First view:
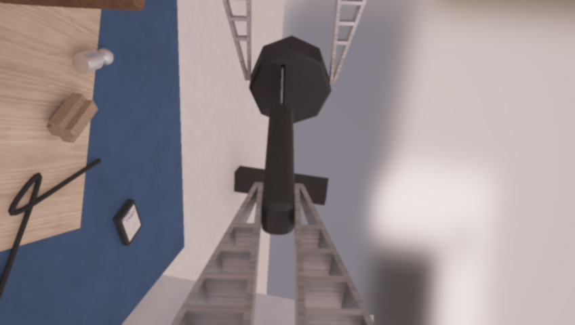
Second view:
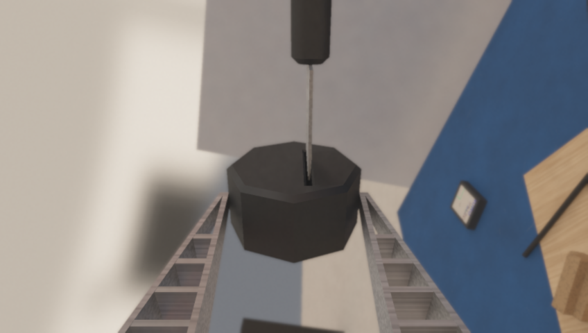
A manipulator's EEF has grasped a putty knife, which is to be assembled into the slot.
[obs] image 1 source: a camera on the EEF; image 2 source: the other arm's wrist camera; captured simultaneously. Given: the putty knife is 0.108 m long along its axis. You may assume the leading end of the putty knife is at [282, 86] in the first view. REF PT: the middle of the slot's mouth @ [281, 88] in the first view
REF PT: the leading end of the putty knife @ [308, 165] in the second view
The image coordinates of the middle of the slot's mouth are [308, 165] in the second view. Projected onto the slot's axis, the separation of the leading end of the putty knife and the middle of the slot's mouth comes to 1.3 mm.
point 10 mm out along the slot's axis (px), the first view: [281, 96]
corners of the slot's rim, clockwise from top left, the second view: [304, 150], [309, 150], [312, 184], [306, 184]
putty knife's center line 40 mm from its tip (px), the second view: [310, 42]
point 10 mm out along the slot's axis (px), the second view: [308, 138]
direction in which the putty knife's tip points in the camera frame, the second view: [0.00, 0.90, 0.43]
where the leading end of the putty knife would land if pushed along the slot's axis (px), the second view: [307, 168]
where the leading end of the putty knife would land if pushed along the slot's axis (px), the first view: [282, 85]

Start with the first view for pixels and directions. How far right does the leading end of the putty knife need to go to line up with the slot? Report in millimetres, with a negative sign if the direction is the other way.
-0.1

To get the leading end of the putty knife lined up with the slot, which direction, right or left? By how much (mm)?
left, 0.1 mm

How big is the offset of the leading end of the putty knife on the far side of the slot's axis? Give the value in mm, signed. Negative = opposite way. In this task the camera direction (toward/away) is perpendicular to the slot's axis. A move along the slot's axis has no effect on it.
-2.1

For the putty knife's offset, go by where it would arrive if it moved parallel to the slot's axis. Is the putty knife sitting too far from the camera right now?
No
